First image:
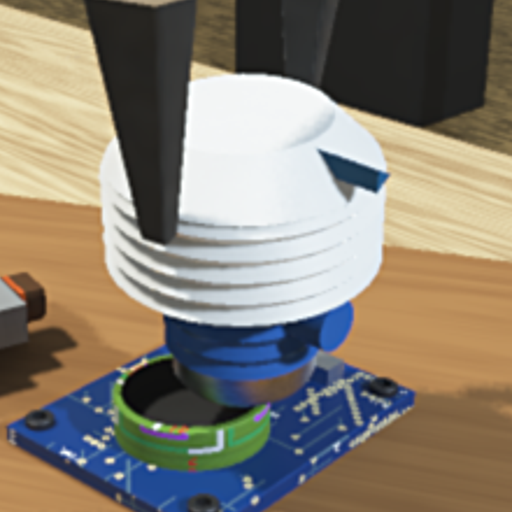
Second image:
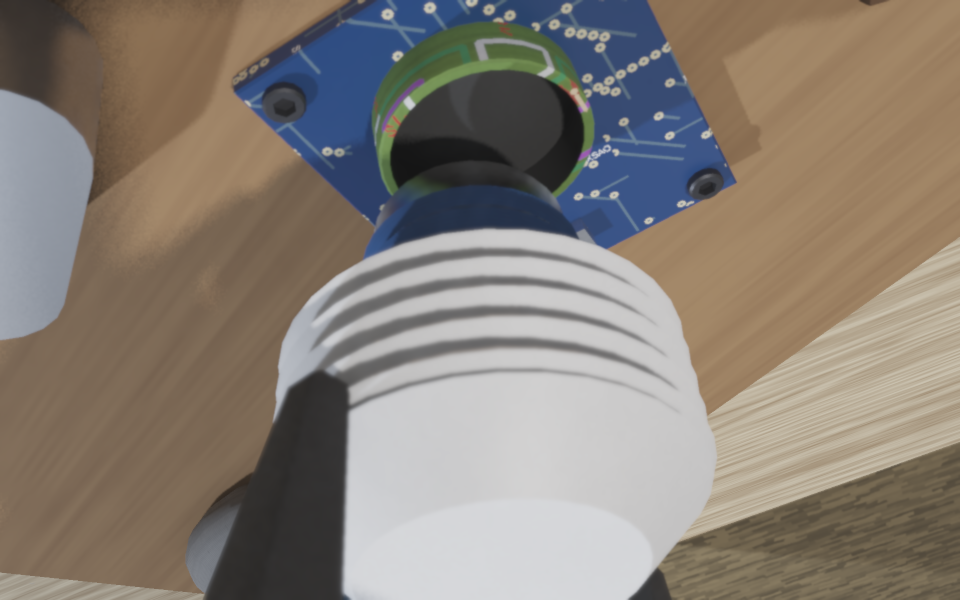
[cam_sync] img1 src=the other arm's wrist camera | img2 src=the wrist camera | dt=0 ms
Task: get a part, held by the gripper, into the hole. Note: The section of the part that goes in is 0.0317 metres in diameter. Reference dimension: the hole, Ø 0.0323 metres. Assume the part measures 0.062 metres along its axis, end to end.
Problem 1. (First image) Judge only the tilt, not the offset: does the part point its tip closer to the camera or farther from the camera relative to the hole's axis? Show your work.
If it were straight, the part would be seen about 61° from end-on
It's seen about 53° from end-on
Its rear end leans 61 - 53 = 8° closer to the camera, so its tip points farther from the camera
Answer: Farther
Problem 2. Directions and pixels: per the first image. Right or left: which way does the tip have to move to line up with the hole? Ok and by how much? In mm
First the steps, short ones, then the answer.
Tip at [244, 364], hole at [191, 389]
Gap along the axis ≈ 6.8 mm
Pushed straight in, it lands at [243, 391]
Its miss has a component of 52.0 px right
Scale that way ≈ 4.43 px/mm
Offset = 52.0 / 4.43 = 11.7 mm
Answer: 11.7 mm left
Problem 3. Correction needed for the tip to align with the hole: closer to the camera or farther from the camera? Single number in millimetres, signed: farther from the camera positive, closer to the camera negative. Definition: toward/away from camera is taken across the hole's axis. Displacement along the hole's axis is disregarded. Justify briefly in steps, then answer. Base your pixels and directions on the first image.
The first image: tip at [244, 364], hole at [191, 389]
The second image: tip at [469, 231], hole at [488, 152]
Let g be the gap along the axis, d the offset away from the first image's camera, and s the offset to the right in the first image
s ≈ 11.7 mm
In the first image it looks 5.4 mm out along the axis: 0.86 g + 0.5 d - 0.01 s = 5.4
In the second image it looks -6.8 mm across the axis (right is positive): 0.85 d - 0.53 s = -6.8
Solving: g = 6.8 mm, d = -0.7 mm
Answer: 0.7
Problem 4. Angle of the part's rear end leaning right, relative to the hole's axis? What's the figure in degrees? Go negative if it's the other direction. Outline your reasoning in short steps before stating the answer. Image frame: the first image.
Tip at [244, 364]
50 mm back along its center line: [242, 165]
If it were straight, that would be at [246, 152]
The difference has a component of 4.1 px left
At about 4.9 px/mm, that's 4.1 / 4.9 = 0.8 mm
Its rear end leans asin(0.8 / 50) = 1° that way, so its tip points right
Answer: -1
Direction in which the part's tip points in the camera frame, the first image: [0.02, 0.85, 0.53]
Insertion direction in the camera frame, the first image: [0.00, 0.91, 0.42]
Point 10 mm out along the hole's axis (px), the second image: [500, 194]
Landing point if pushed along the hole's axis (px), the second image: [462, 203]
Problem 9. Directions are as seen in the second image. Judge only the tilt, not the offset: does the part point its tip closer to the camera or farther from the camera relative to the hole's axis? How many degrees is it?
5° farther
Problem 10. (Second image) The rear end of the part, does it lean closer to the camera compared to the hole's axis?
Yes
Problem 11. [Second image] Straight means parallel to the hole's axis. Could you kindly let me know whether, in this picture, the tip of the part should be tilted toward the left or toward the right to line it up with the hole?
The tip should be tilted toward the left.
